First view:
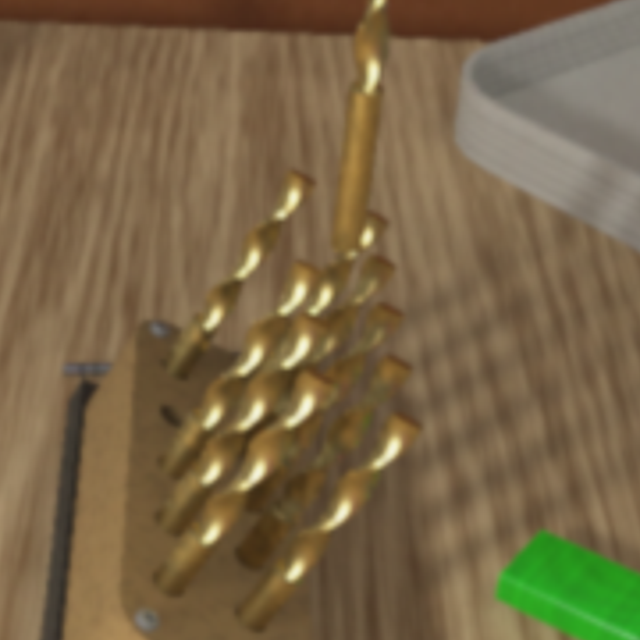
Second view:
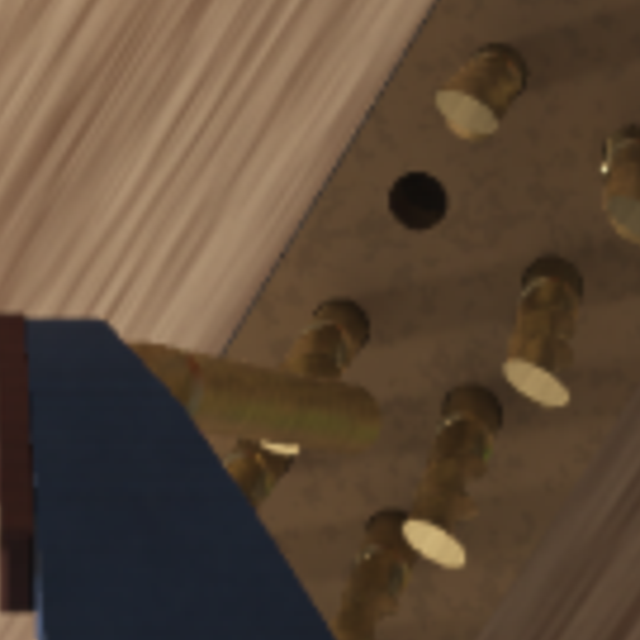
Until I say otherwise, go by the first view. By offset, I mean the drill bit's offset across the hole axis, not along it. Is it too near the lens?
Yes
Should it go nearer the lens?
No
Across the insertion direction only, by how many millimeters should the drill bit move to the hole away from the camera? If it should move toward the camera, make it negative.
+8.6 mm
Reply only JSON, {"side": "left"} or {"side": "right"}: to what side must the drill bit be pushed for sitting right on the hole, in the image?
{"side": "left"}
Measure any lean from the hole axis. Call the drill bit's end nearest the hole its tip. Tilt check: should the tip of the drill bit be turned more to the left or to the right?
left
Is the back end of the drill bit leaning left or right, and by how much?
Left, 25.6°
